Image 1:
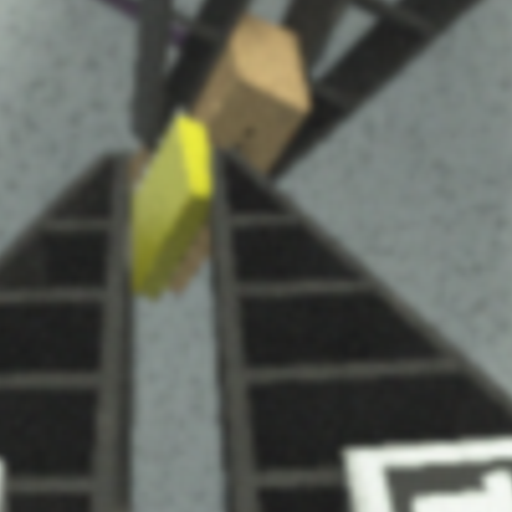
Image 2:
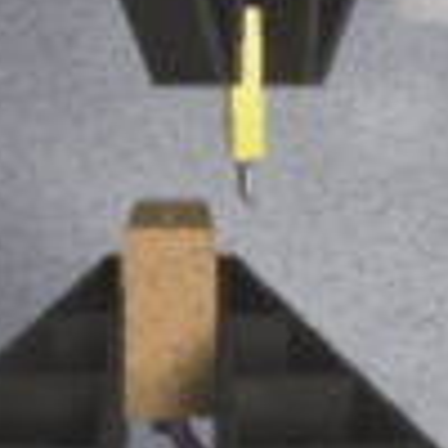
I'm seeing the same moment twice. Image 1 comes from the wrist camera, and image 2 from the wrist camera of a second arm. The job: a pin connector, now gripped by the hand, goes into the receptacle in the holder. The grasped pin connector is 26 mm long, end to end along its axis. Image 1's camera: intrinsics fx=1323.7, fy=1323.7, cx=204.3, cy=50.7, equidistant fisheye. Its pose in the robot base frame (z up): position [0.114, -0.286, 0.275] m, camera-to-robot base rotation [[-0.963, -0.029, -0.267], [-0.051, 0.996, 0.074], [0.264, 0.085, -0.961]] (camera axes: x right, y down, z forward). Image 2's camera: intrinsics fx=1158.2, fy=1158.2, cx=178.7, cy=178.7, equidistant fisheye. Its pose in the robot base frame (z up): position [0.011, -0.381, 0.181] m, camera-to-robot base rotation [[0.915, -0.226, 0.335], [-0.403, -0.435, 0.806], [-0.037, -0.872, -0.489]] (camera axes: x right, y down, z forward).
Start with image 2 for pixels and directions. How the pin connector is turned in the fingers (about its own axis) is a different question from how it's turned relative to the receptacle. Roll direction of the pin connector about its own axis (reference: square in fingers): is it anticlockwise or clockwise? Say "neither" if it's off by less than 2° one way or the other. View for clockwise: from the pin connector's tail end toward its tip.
Clockwise
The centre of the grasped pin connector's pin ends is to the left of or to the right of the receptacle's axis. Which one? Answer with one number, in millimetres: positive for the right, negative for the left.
10.4
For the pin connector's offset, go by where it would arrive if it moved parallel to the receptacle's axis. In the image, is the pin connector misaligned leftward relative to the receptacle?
No
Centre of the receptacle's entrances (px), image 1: (226, 167)
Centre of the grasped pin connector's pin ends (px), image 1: (159, 148)
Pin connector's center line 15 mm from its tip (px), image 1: (167, 203)
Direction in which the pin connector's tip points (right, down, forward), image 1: [-0.10, -0.40, 0.91]
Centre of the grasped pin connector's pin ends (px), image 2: (245, 198)
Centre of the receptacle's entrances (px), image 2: (168, 216)
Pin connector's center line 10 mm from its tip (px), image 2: (242, 125)
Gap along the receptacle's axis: 2.4 mm
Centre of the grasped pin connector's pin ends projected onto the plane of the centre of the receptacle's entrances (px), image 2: (245, 216)
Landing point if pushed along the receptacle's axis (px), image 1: (159, 139)
